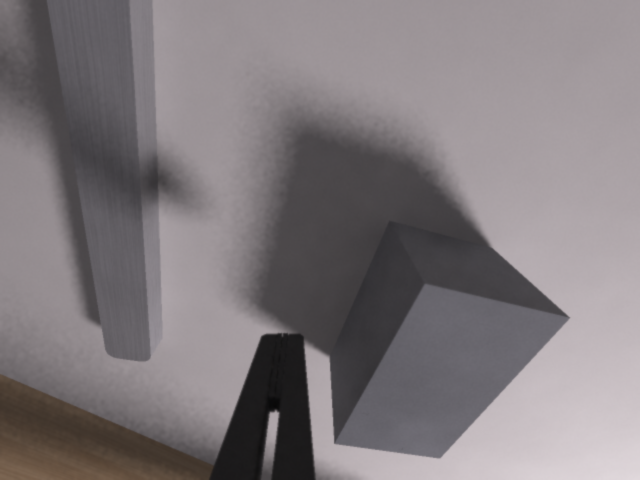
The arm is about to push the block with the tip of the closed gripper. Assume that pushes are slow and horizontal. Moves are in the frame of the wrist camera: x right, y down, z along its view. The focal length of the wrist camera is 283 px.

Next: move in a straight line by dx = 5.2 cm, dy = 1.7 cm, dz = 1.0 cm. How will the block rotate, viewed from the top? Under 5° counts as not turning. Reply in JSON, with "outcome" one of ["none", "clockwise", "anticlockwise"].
{"outcome": "none"}

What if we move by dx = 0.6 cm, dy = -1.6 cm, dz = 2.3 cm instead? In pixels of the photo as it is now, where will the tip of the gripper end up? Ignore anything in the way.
(304, 283)

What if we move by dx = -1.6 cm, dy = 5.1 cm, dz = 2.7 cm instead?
(256, 429)
